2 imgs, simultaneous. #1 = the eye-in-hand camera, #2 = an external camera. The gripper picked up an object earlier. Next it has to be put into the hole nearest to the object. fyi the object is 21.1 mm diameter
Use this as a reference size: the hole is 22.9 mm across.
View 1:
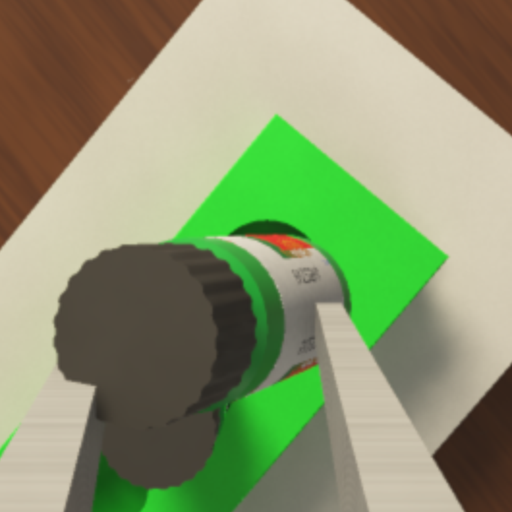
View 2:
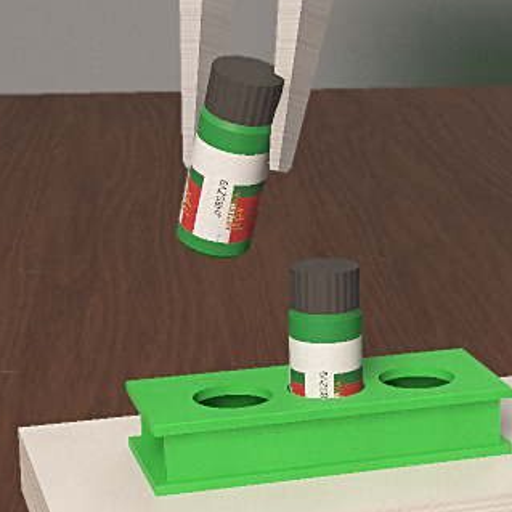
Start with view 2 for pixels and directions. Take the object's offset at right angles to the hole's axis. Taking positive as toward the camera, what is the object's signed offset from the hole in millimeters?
-1.5 mm
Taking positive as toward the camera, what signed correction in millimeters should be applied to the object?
+1.5 mm
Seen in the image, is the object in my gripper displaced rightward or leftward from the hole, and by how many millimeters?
Leftward, 4.4 mm
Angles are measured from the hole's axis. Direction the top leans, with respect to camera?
Toward the camera.
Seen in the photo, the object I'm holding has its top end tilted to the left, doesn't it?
No
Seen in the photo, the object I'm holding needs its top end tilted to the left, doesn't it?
Yes
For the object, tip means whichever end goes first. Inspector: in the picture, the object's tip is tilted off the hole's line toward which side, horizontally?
Left
